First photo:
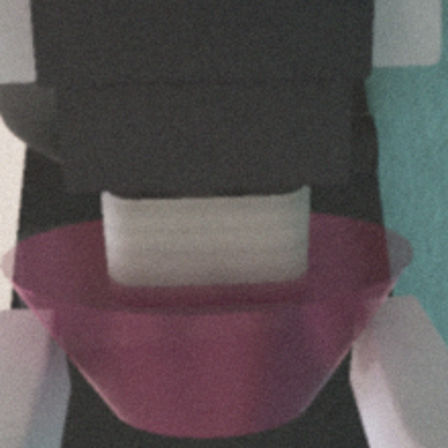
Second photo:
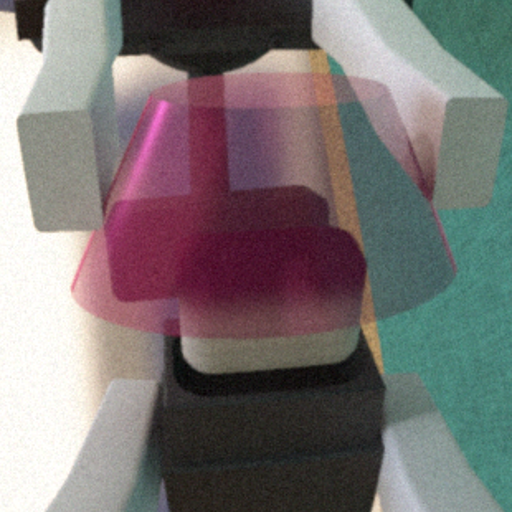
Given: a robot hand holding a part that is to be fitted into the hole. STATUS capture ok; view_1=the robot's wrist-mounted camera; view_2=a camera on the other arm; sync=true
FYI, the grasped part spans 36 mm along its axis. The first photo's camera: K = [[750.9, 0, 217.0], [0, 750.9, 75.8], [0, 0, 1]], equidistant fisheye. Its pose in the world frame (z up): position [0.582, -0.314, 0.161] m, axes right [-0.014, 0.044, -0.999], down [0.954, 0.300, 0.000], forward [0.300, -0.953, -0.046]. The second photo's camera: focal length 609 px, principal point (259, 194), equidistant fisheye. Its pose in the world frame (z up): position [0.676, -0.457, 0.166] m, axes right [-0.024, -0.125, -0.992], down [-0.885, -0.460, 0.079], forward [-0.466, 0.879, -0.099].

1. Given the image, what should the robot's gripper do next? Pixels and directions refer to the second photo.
It's lined up and straight, so push it straight in.
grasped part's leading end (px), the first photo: (205, 175)
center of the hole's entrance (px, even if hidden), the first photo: (204, 156)
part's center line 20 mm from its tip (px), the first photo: (209, 315)
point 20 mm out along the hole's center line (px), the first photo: (208, 299)
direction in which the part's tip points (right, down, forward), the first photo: [-0.02, -0.95, -0.30]
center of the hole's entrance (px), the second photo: (268, 351)
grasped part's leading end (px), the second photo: (268, 339)
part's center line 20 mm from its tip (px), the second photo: (270, 214)
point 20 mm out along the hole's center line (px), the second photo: (270, 231)
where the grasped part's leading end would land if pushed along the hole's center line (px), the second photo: (268, 351)
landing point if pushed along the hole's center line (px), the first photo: (204, 156)
